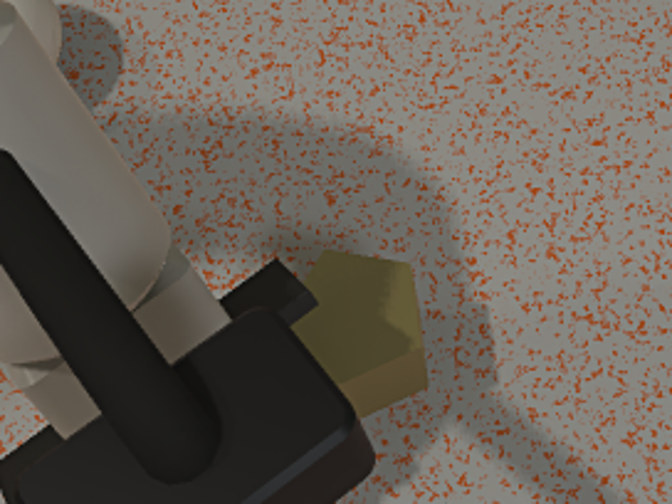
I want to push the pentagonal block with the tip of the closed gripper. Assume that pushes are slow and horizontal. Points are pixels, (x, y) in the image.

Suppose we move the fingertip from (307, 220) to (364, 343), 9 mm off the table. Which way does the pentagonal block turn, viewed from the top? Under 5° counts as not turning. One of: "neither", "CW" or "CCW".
neither
